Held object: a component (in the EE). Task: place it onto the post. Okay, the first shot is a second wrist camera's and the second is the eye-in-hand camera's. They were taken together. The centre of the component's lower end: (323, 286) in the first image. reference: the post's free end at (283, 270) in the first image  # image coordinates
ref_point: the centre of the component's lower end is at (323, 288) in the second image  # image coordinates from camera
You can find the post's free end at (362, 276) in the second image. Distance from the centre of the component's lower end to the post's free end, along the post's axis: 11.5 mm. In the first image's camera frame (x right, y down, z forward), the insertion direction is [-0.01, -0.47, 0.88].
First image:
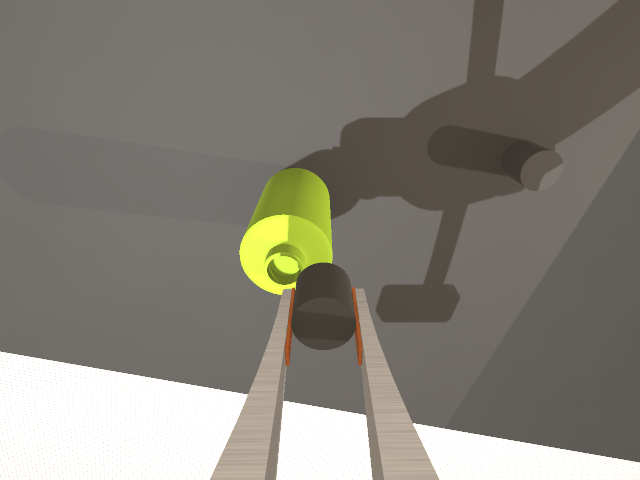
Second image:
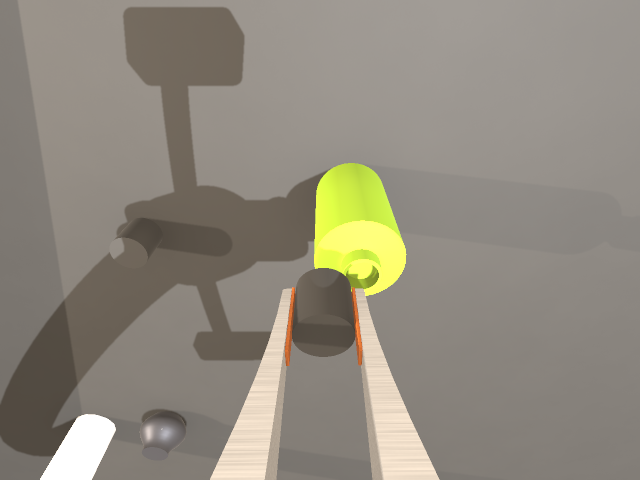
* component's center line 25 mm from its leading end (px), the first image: (323, 319)
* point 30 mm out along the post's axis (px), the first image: (277, 308)
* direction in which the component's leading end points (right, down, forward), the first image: [-0.01, -0.43, 0.90]
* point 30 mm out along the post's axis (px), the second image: (368, 318)
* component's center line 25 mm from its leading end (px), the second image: (323, 329)
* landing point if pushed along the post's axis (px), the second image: (323, 274)
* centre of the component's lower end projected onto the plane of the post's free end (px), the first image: (323, 273)
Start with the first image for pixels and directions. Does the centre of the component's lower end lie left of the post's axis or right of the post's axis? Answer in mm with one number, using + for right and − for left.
19
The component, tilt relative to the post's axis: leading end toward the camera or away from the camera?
away
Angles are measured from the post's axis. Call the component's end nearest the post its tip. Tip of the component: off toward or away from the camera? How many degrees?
Away, 3°
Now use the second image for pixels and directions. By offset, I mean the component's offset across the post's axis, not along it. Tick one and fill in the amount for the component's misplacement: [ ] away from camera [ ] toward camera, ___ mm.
Toward camera, 3 mm
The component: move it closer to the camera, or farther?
Farther
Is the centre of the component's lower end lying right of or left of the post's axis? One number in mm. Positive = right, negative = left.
-19
